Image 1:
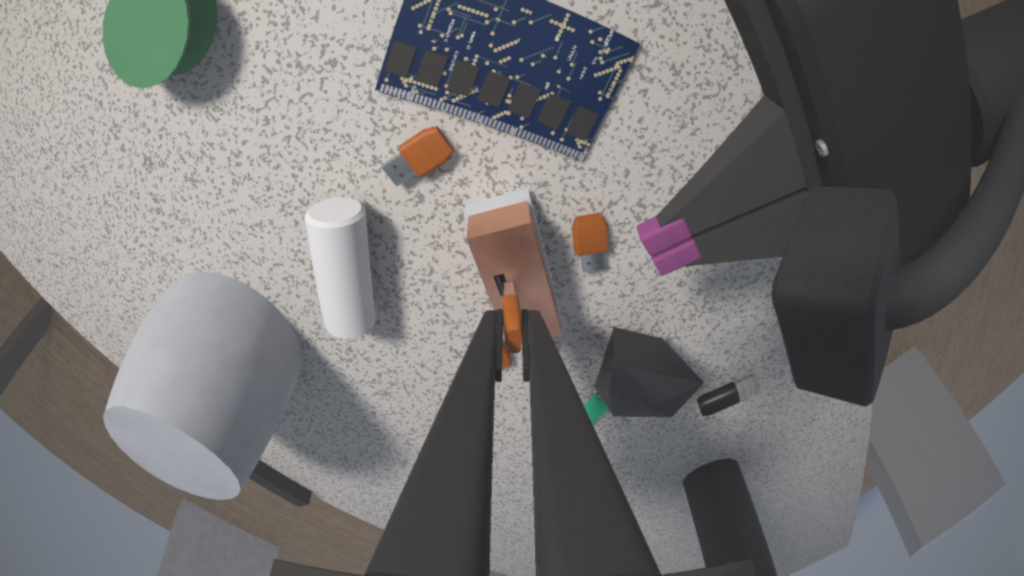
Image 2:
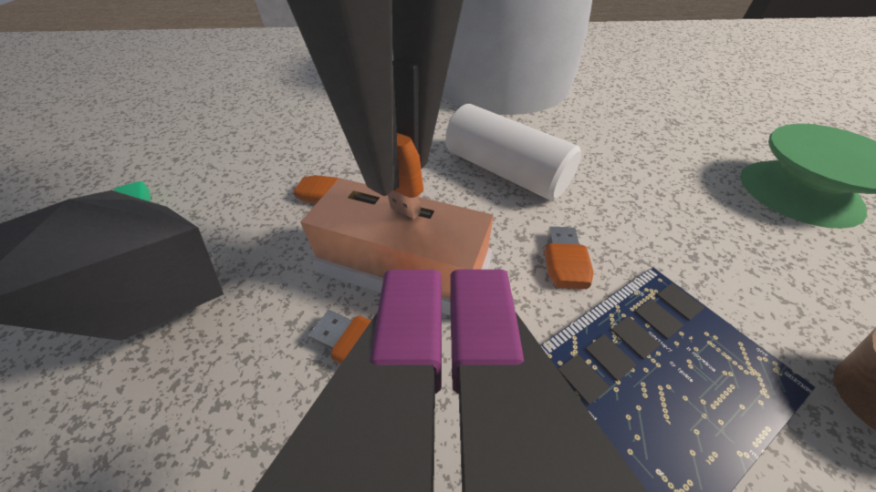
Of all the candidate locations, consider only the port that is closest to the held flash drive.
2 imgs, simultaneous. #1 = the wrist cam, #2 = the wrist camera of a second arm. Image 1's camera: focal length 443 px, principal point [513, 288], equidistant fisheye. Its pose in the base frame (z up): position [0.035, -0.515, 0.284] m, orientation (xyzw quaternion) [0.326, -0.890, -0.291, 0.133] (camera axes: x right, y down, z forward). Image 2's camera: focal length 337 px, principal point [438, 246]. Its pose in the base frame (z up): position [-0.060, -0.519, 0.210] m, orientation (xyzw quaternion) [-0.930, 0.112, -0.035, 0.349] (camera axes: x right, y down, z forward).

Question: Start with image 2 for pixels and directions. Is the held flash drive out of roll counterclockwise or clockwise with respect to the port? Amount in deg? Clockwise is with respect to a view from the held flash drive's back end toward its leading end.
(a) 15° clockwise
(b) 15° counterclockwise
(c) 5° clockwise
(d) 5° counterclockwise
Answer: a
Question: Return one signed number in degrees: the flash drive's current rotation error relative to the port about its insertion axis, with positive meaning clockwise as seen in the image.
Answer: 15
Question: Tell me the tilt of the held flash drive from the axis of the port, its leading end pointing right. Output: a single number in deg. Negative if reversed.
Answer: 4
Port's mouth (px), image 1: [502, 285]
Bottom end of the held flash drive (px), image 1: [508, 292]
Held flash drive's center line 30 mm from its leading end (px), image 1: [514, 338]
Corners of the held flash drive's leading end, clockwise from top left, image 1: [503, 282], [513, 281], [512, 301], [503, 302]
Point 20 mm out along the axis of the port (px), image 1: [503, 313]
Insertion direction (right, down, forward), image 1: [-0.05, -0.60, 0.80]
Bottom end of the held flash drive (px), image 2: [405, 210]
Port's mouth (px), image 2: [417, 211]
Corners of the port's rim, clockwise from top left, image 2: [405, 203], [435, 210], [430, 219], [400, 211]
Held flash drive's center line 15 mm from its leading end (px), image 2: [399, 179]
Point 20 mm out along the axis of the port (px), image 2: [414, 168]
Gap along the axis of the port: 0.5 mm
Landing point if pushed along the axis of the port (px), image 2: [405, 211]
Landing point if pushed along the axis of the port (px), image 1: [508, 291]
